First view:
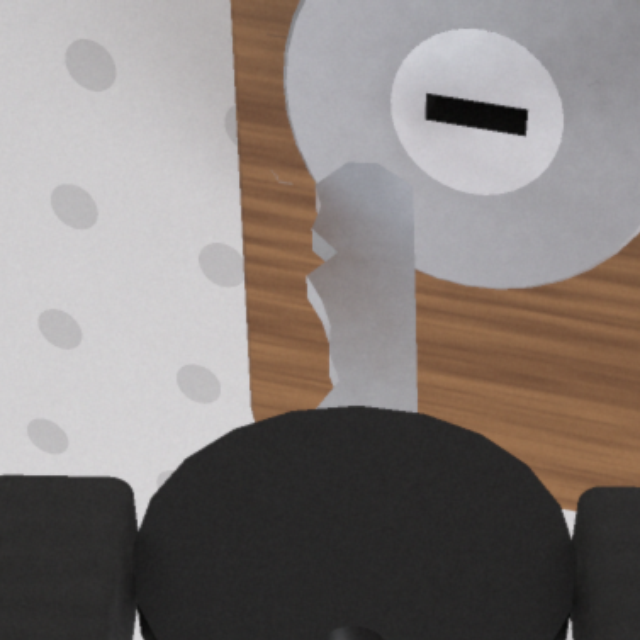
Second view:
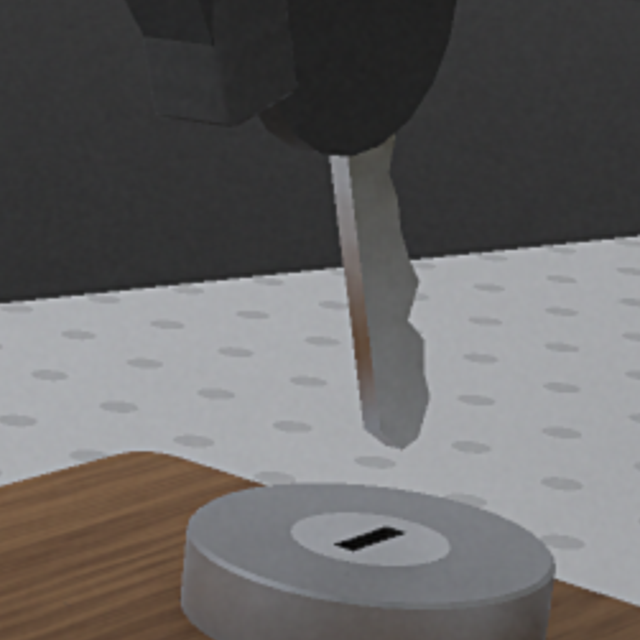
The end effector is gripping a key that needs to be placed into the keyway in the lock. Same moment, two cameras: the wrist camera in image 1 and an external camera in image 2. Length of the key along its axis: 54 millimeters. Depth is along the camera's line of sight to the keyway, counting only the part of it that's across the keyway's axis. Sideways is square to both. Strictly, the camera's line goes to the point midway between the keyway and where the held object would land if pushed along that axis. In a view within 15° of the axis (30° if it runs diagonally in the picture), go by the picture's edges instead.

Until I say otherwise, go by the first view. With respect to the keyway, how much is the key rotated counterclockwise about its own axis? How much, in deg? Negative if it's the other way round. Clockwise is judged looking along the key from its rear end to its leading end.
-1

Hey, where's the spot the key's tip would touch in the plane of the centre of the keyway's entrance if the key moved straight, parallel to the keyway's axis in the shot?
[388, 130]

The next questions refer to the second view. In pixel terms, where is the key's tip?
[401, 442]

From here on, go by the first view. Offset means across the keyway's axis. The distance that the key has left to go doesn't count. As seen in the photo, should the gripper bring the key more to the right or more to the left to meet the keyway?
It should bring it more to the right.

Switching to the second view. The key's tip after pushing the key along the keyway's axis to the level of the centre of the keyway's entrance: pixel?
[393, 515]

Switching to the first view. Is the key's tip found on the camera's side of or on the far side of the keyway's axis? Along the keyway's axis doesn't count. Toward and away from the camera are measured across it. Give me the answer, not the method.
far side

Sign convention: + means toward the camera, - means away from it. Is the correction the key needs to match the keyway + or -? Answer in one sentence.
The correction is +.

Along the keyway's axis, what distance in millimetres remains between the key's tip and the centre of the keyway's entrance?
7 mm

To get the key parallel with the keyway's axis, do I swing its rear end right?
no

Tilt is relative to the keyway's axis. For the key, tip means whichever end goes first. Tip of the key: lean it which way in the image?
Right

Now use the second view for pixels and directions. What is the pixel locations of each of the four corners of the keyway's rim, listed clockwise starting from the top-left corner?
[331, 545], [386, 526], [408, 533], [353, 552]

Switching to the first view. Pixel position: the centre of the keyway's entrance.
[476, 114]

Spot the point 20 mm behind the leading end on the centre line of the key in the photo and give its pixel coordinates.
[359, 341]

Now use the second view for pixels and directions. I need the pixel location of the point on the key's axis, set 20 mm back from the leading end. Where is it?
[377, 233]

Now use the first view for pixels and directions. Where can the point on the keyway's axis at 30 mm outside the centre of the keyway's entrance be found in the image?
[359, 334]

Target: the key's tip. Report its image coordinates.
[362, 173]

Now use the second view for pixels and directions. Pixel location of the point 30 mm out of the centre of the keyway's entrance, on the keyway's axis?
[409, 195]

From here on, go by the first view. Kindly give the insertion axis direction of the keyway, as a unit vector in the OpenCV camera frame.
[0.29, -0.68, 0.68]

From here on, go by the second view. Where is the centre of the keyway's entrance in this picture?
[370, 539]

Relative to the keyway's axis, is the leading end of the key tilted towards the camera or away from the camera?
away

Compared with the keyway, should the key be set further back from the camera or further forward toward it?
Further forward
